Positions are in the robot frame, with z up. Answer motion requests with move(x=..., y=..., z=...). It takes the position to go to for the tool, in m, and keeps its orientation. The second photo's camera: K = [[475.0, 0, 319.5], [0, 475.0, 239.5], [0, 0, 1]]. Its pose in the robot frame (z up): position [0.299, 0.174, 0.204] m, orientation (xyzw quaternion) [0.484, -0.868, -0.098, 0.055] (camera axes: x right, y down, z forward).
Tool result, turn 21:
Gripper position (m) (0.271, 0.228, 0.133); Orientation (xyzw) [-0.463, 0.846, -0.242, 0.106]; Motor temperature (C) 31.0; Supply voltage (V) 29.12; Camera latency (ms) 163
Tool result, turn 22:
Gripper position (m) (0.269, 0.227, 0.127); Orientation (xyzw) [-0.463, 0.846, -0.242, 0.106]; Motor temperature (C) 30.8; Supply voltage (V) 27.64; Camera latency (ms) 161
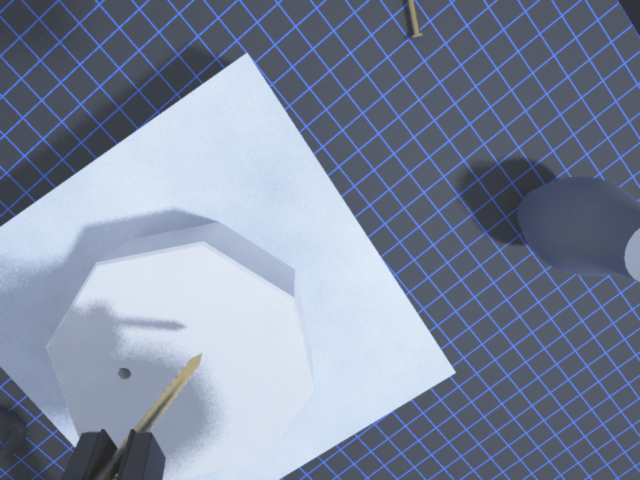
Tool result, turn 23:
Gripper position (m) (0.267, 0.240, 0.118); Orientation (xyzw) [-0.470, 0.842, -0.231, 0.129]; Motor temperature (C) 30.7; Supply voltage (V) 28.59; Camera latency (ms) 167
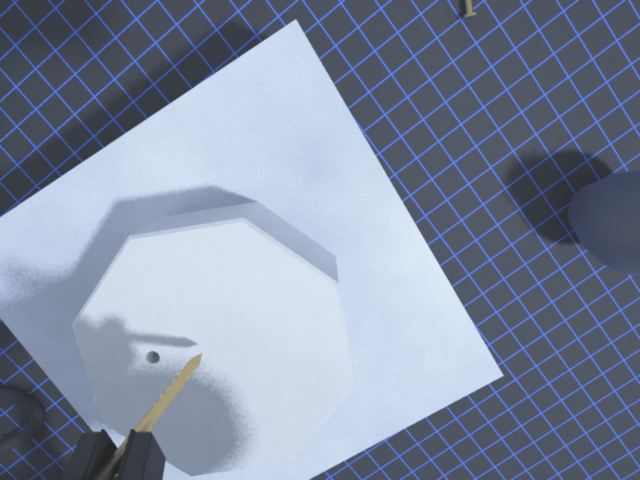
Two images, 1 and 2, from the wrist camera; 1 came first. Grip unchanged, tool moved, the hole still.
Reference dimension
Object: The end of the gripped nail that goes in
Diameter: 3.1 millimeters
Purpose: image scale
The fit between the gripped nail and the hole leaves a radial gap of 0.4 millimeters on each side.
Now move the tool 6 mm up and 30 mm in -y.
move(x=0.267, y=0.210, z=0.124)

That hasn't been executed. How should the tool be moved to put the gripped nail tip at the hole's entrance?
move(x=0.272, y=0.255, z=0.113)

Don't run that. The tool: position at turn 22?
(0.269, 0.227, 0.127)
